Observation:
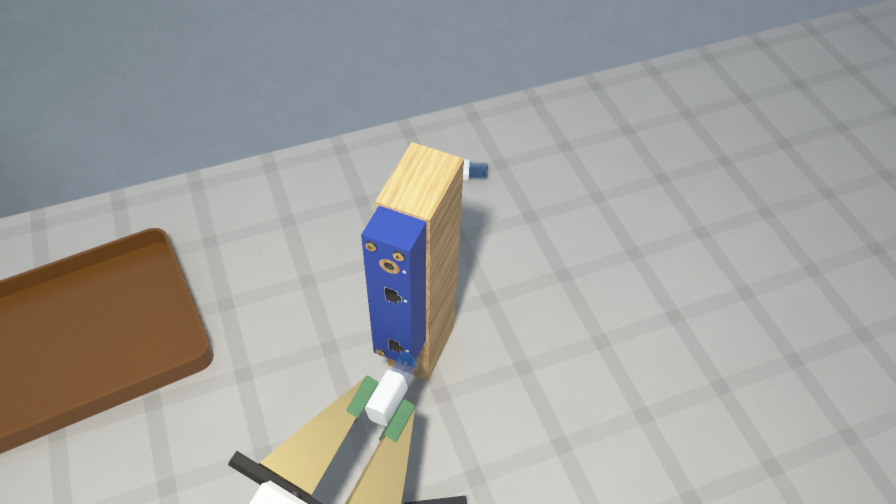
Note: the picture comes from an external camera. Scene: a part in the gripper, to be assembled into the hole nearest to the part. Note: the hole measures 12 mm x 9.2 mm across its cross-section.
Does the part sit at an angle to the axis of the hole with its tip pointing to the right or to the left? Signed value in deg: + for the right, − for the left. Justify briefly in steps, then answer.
Tip at (409,358)
30 mm back along its center line: (385,400)
If it were straight, that would be at (387,402)
The difference has a component of 2.5 px to the left
At about 1.79 px/mm, that's 2.5 / 1.79 = 1.4 mm
Its back end leans asin(1.4 / 30) = 3° that way, so its tip points to the right
Answer: 3
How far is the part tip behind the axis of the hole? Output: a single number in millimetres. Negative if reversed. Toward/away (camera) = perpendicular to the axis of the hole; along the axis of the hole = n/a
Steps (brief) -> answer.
Tip at (409,358), hole at (394,345)
Gap along the axis ≈ 5.2 mm
Pushed straight in, it lands at (412,351)
Its miss has a component of 3.8 px toward the viewer
Scale that way ≈ 0.76 px/mm
Offset = 3.8 / 0.76 = 5.0 mm
Answer: -5.0
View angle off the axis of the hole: 64°
